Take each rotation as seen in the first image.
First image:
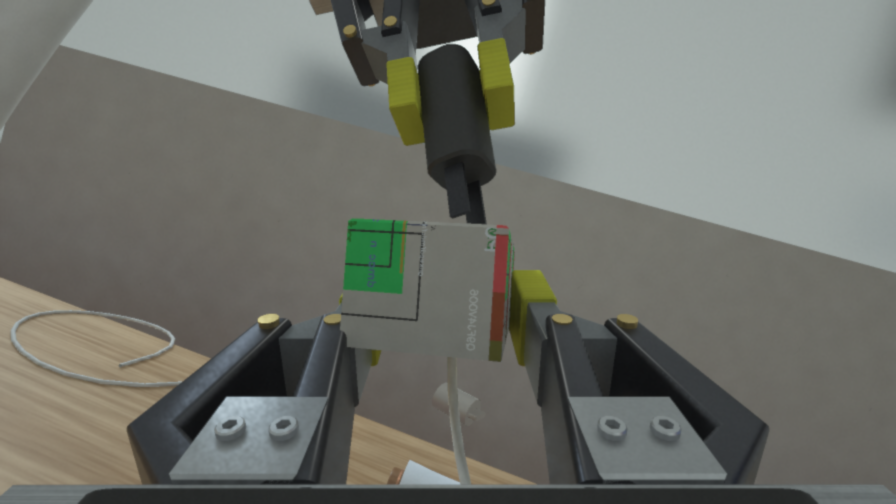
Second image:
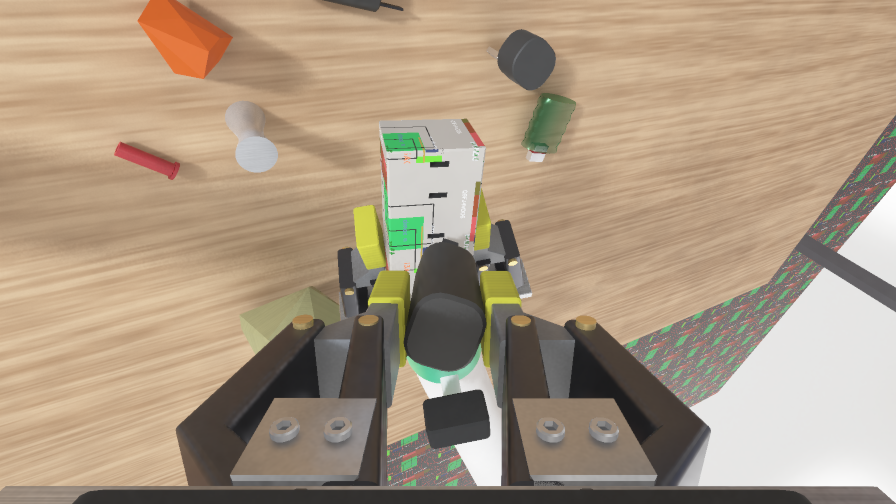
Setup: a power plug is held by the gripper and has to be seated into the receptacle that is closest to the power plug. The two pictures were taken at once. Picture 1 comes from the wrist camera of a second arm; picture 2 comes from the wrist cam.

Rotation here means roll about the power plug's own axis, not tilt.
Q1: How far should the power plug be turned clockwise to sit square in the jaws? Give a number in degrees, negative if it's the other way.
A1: 19
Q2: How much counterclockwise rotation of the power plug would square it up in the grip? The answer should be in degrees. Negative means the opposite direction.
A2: -19
